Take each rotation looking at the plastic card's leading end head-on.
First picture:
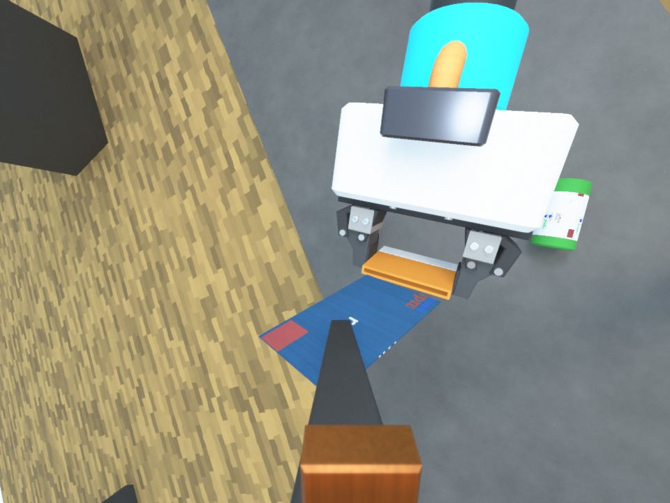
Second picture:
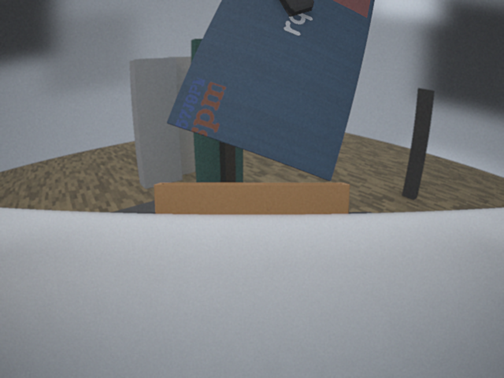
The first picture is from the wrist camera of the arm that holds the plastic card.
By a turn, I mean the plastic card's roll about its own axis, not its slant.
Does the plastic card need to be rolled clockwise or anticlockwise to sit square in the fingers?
clockwise
